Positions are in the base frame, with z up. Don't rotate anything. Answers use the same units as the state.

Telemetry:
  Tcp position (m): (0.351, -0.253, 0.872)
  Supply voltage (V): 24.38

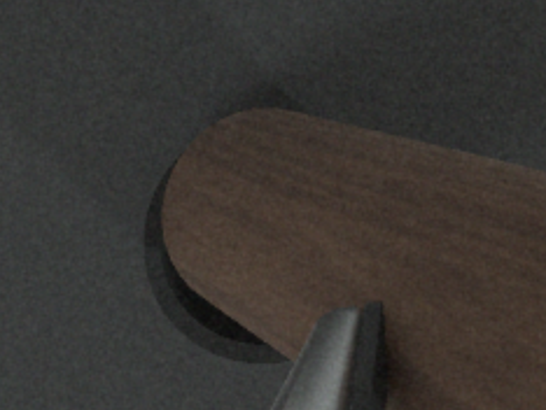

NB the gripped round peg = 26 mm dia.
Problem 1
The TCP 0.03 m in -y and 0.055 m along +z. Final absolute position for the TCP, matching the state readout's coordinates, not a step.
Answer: (0.351, -0.283, 0.927)
